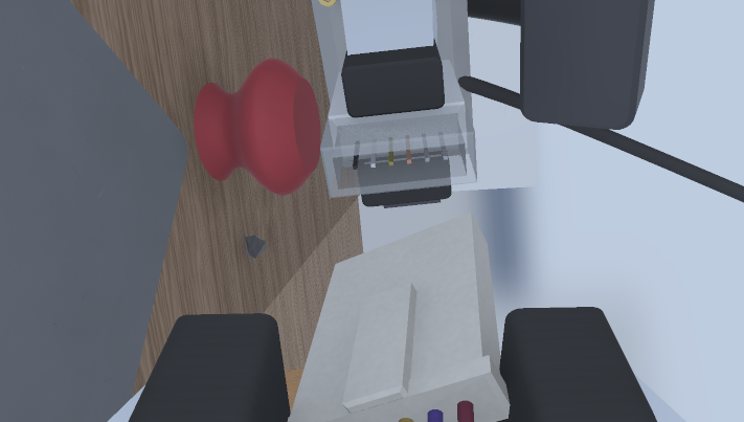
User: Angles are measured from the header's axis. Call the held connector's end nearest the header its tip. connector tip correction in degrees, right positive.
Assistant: -5

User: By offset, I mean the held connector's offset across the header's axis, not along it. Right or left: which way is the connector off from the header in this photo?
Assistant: It's off to the right.

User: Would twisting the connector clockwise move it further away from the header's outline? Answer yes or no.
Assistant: No

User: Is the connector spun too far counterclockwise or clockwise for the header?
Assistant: Counterclockwise

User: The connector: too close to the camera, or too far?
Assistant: Too far

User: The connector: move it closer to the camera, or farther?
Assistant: Closer
